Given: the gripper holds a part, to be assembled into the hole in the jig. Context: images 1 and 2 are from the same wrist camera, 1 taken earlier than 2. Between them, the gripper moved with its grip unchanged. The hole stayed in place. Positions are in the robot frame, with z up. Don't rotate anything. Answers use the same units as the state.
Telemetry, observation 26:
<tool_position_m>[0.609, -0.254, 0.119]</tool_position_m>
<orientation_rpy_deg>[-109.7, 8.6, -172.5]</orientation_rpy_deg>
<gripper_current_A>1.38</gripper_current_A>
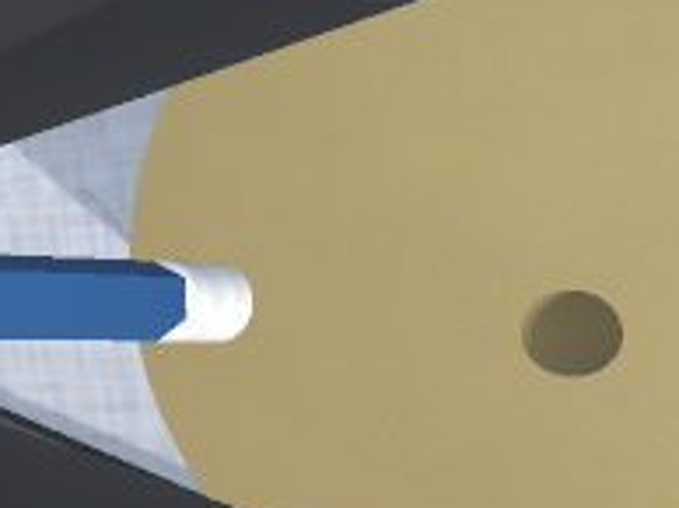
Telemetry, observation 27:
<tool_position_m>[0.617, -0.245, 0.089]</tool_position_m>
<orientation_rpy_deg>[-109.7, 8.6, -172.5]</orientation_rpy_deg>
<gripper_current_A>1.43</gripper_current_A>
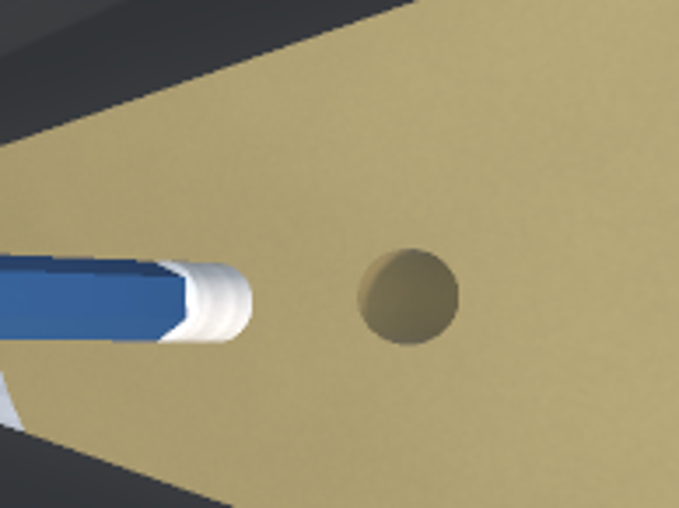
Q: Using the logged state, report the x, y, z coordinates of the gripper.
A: [0.617, -0.245, 0.089]
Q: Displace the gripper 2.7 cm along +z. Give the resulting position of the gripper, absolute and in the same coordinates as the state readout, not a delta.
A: [0.617, -0.245, 0.116]
